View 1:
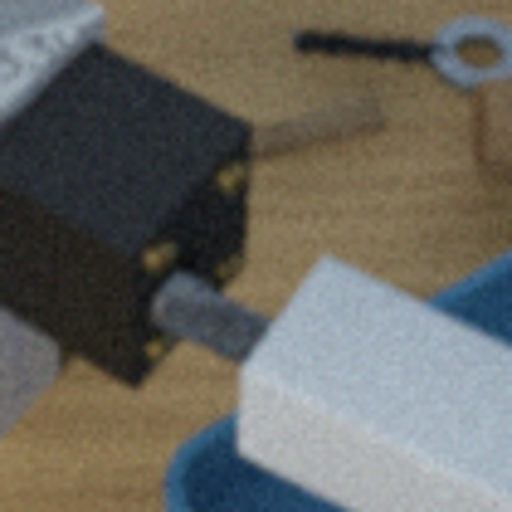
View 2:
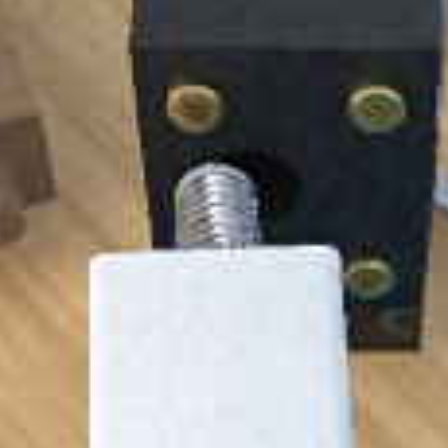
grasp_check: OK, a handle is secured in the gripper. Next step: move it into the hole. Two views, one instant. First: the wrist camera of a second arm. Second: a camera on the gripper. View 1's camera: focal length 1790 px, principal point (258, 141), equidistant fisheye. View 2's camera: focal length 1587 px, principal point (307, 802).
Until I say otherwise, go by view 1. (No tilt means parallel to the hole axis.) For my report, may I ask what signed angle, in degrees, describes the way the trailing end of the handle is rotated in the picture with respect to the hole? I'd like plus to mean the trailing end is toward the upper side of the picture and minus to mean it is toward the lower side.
+3°

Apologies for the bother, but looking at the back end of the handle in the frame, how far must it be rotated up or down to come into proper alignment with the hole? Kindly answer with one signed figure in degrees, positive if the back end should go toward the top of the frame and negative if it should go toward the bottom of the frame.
-3°

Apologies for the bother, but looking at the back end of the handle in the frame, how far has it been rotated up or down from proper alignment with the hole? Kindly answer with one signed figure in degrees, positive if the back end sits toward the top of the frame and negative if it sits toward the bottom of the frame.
+3°

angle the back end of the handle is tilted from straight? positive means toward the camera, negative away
-2°

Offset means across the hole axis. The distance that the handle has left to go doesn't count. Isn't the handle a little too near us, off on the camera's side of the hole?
Yes

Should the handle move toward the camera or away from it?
away

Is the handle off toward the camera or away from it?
toward

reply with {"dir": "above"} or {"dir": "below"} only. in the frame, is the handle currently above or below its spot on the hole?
{"dir": "below"}

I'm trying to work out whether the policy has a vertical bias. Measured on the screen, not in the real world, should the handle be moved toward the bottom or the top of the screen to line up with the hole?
Top
